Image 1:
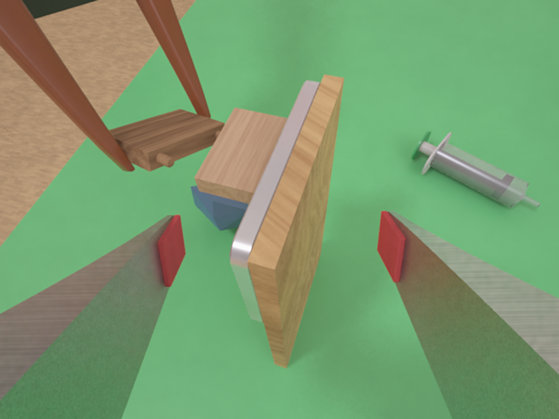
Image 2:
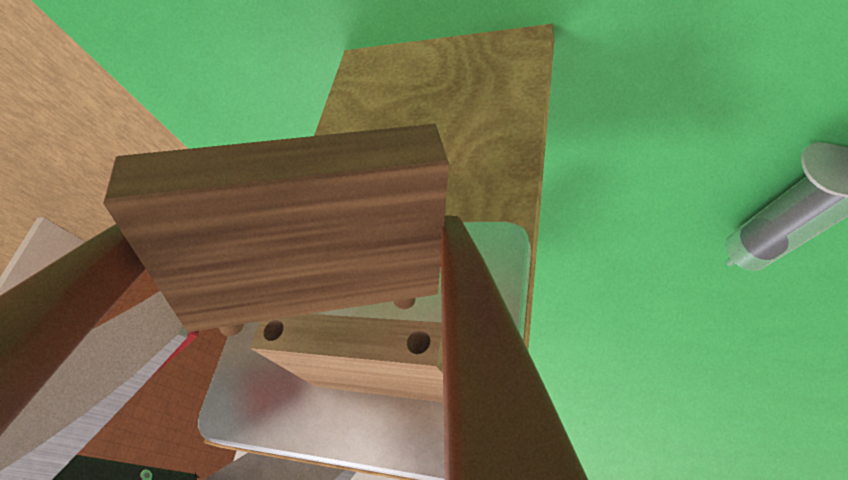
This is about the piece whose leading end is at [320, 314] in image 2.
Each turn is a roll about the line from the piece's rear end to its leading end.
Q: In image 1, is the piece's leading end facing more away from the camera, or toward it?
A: toward
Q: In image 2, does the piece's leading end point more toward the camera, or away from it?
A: away
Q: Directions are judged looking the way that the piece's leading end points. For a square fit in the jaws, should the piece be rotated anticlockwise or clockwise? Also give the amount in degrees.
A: 13° clockwise
